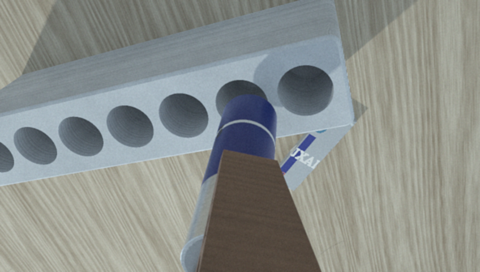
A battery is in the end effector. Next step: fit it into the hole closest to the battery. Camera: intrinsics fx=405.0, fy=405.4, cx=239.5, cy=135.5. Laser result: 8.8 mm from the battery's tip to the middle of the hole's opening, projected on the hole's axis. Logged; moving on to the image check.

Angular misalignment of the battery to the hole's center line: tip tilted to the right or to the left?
Left
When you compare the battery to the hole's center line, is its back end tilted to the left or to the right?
Right
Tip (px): (249, 118)
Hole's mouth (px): (241, 104)
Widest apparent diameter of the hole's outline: 53 px
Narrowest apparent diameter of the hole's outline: 47 px
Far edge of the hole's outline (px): (235, 126)
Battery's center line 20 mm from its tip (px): (244, 147)
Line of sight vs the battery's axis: 30°
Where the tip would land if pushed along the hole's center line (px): (252, 107)
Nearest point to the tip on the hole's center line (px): (238, 115)
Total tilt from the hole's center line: 2°
